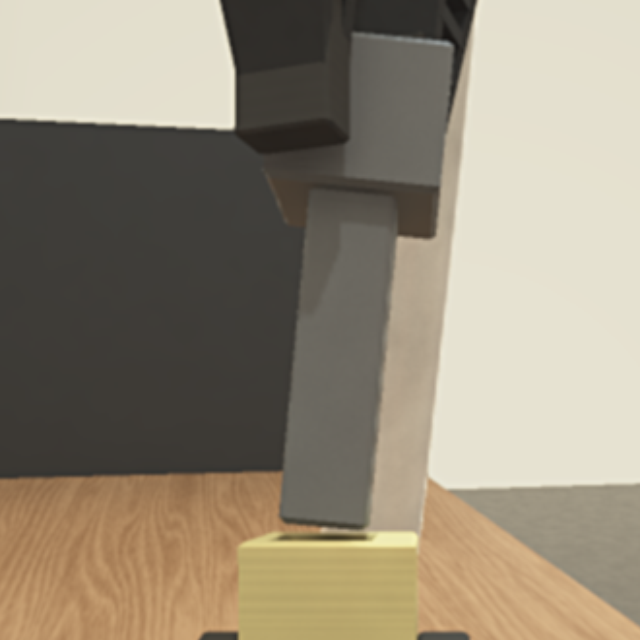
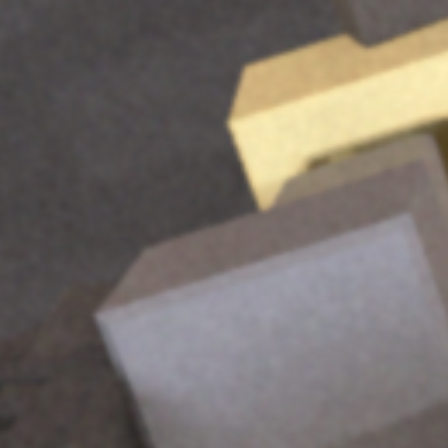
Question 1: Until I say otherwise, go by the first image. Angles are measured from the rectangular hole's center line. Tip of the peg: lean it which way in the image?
Right
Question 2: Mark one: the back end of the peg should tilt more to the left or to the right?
left
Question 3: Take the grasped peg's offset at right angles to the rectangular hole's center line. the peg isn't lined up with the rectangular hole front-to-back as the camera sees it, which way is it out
back, away from the camera
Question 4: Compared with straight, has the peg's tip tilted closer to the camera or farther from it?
Closer to the camera.
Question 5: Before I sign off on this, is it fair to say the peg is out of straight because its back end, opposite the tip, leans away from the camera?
Yes
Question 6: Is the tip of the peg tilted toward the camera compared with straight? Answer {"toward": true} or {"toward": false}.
{"toward": true}
